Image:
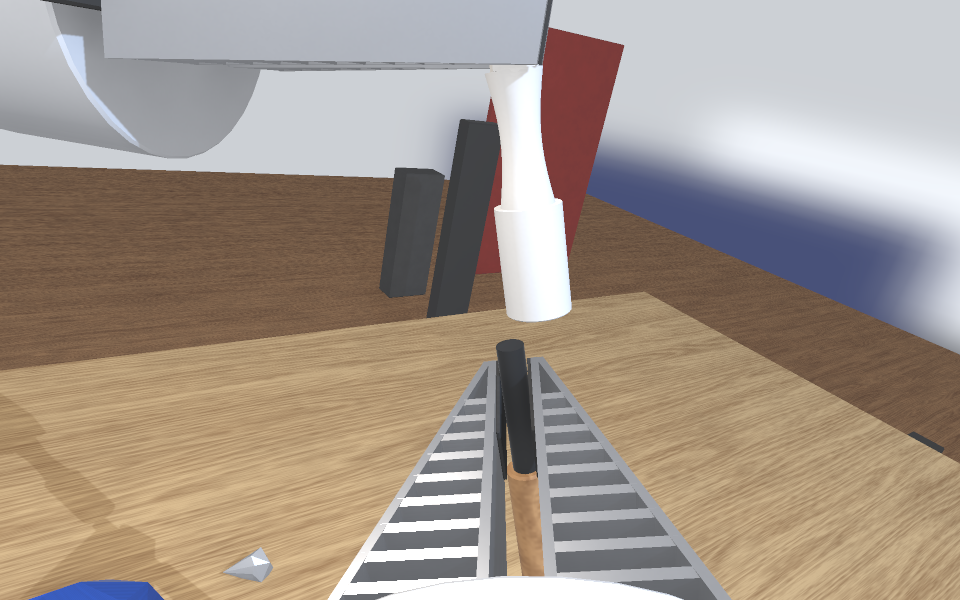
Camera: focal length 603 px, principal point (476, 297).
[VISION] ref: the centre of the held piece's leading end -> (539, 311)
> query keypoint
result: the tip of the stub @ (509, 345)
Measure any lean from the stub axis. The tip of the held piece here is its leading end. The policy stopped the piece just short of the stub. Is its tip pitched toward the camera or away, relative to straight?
Its tip is pitched toward the camera.
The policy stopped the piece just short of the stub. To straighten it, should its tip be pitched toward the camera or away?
Its tip should be pitched away from the camera.
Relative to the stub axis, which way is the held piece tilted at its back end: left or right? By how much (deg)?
0°
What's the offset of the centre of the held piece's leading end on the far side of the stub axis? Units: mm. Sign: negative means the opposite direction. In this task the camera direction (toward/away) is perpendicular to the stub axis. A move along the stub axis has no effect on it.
-0.8
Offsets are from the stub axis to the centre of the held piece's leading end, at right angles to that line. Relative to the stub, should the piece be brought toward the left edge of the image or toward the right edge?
It should be brought toward the left edge.
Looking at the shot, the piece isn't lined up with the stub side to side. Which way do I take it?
Left
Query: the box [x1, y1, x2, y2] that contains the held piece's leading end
[506, 300, 571, 322]
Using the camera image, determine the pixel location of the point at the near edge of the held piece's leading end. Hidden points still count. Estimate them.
(541, 322)
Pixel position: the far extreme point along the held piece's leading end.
(537, 301)
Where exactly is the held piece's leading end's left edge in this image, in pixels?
(506, 314)
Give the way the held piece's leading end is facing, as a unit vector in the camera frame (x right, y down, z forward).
[0.13, 0.95, 0.30]
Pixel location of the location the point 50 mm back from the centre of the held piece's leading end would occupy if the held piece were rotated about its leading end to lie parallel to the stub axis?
(512, 76)
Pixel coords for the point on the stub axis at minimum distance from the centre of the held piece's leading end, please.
(505, 313)
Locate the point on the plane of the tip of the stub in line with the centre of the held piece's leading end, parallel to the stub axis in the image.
(542, 342)
